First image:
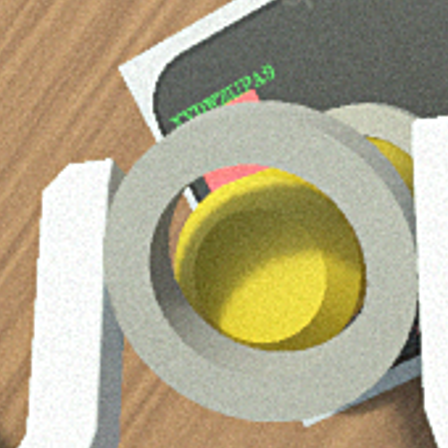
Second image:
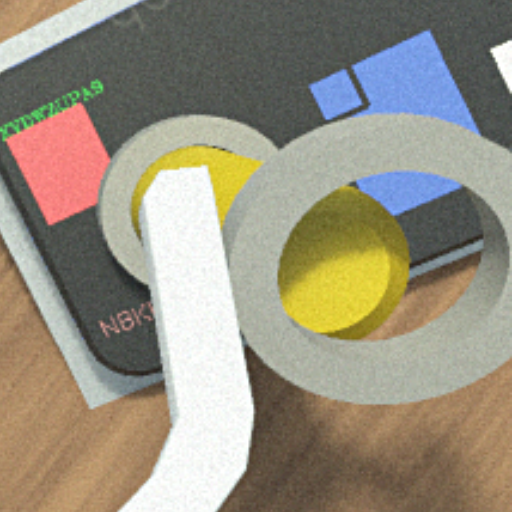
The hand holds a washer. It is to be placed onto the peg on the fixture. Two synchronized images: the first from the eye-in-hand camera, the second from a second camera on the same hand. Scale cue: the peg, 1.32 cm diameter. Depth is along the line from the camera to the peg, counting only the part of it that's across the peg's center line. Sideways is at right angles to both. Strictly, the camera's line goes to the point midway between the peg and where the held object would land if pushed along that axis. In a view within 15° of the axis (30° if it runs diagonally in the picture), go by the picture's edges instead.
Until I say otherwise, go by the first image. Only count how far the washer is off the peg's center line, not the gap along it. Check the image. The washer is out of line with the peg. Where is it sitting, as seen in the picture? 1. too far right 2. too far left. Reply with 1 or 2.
1
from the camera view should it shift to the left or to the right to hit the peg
to the left
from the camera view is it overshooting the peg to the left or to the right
to the right
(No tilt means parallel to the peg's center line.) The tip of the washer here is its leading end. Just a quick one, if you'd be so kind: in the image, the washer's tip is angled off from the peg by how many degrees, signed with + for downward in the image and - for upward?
-10°
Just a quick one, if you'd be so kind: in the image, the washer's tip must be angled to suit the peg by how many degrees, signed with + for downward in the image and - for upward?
+10°
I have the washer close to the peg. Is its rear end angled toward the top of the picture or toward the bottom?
Bottom
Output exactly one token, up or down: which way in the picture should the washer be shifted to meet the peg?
down
